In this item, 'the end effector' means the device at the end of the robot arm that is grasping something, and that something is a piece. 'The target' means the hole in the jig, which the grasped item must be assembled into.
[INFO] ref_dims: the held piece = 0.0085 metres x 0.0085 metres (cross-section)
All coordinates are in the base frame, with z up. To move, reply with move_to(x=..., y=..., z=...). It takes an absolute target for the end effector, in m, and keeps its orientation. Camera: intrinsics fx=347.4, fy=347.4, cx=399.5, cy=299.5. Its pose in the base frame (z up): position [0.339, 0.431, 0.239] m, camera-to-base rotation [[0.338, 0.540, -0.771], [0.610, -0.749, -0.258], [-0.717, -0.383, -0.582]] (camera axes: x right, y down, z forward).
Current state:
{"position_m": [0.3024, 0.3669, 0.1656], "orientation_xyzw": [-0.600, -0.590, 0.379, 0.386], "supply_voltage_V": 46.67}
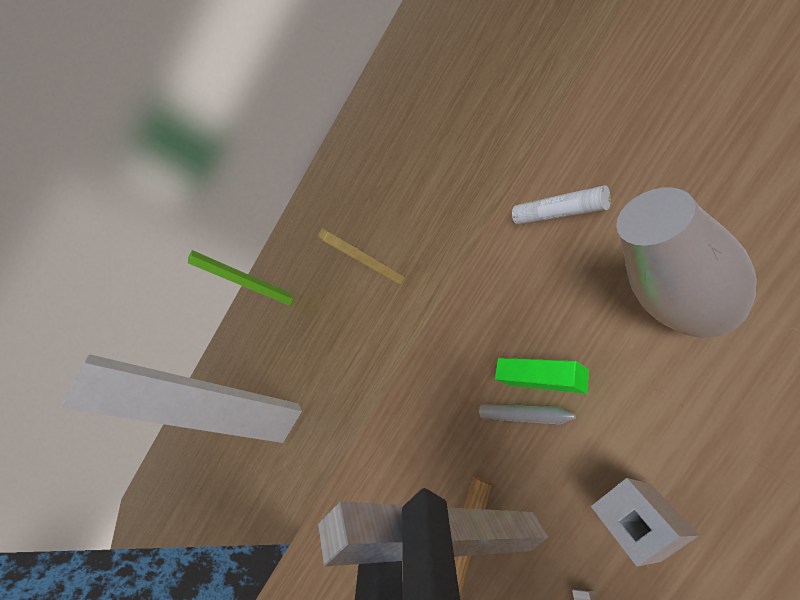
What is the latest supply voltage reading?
46.67 V
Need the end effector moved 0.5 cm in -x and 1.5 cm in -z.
move_to(x=0.2974, y=0.3669, z=0.1506)
